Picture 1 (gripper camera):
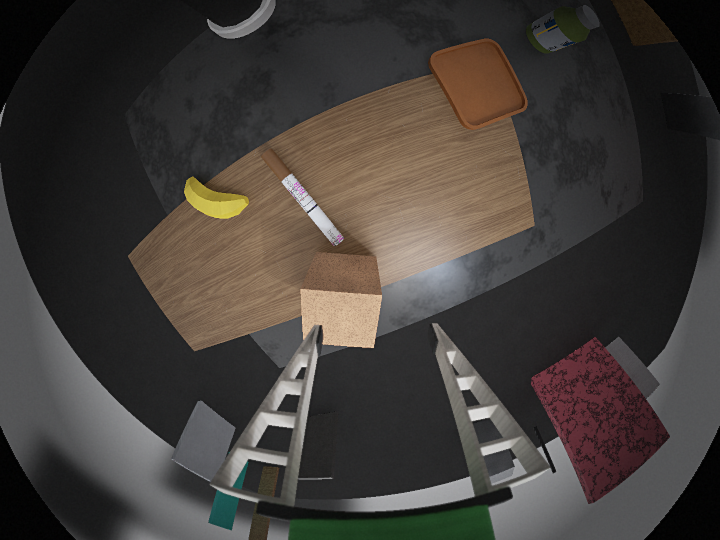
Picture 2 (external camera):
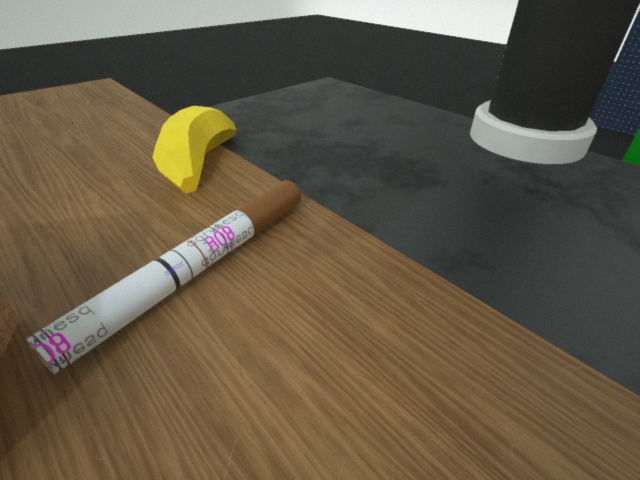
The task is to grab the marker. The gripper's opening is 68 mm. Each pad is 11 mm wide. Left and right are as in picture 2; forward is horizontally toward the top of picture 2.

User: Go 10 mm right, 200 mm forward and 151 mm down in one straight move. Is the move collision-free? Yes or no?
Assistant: No
